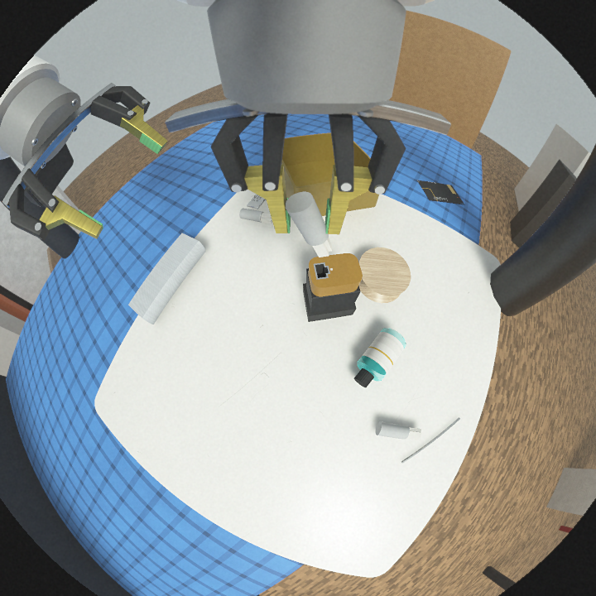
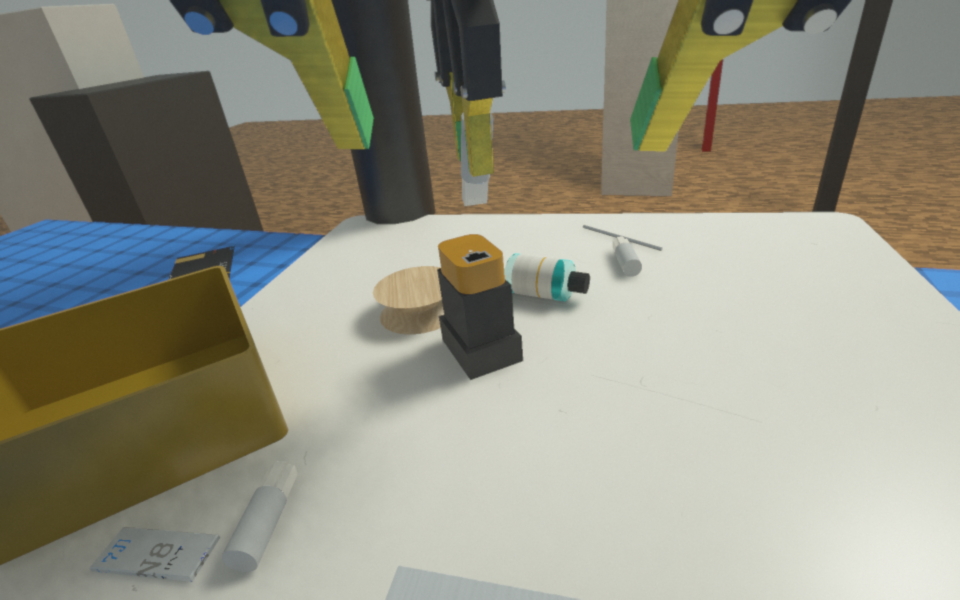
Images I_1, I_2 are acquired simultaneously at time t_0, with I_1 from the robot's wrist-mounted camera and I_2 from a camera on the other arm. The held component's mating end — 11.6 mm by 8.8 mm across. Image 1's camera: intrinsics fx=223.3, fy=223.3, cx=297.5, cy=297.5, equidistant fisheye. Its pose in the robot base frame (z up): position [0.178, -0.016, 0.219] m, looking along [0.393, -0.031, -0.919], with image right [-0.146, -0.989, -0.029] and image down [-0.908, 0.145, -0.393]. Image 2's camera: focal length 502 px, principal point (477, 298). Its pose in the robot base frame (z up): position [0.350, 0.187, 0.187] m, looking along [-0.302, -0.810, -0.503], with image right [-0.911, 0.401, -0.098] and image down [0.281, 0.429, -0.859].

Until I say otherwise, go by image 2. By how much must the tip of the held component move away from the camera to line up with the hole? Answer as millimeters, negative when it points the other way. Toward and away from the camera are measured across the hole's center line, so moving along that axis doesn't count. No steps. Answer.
-0.4
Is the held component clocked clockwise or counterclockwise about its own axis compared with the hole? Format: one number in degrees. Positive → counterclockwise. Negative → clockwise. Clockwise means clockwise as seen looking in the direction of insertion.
-10
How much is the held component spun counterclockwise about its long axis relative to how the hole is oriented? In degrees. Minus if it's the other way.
-10
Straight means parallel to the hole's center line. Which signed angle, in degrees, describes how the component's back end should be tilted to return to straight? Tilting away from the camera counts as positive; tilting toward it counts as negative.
+18°
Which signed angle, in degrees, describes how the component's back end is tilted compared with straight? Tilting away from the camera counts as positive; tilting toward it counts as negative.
-18°
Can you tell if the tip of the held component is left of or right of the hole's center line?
Right
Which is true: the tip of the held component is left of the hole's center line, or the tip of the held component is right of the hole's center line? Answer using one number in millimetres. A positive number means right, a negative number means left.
1.9
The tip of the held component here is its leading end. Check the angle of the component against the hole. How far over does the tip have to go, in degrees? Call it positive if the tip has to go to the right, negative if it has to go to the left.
+7°
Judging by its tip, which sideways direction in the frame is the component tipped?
Left
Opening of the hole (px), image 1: (320, 270)
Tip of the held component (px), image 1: (323, 249)
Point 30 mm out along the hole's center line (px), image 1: (323, 248)
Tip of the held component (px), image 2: (474, 201)
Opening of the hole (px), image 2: (476, 257)
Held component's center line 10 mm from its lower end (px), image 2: (474, 184)
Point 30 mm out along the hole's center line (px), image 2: (471, 204)
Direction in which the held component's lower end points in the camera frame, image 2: [-0.03, 0.67, 0.74]
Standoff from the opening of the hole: 31.4 mm
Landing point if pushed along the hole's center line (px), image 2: (480, 256)
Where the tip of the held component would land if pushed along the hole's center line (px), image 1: (320, 273)
